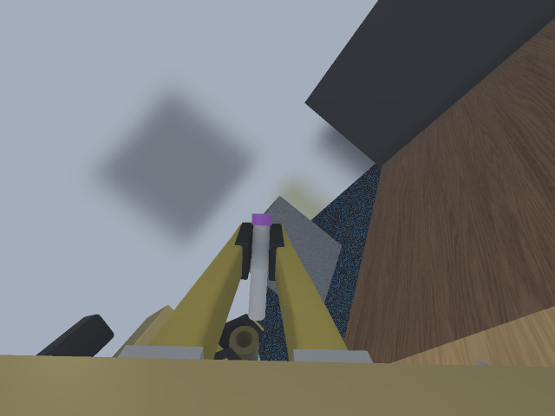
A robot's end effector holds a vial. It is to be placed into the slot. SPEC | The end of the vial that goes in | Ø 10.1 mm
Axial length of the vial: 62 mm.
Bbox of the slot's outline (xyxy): [235, 330, 252, 347]
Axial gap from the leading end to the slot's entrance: 15.3 mm
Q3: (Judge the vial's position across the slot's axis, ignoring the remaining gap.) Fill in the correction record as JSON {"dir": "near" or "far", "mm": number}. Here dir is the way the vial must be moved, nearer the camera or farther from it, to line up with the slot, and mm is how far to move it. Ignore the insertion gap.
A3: {"dir": "near", "mm": 4.3}
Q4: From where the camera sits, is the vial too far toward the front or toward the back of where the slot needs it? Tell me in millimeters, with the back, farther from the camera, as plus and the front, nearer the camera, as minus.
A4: +4.3 mm
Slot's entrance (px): (244, 339)
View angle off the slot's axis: 29.4°
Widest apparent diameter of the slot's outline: 18 px
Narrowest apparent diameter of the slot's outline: 16 px
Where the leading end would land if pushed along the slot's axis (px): (256, 331)
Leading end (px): (256, 317)
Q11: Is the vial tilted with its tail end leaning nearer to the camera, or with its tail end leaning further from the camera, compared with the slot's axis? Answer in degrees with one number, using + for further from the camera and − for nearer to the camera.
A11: 34.1
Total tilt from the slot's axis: 34.3°
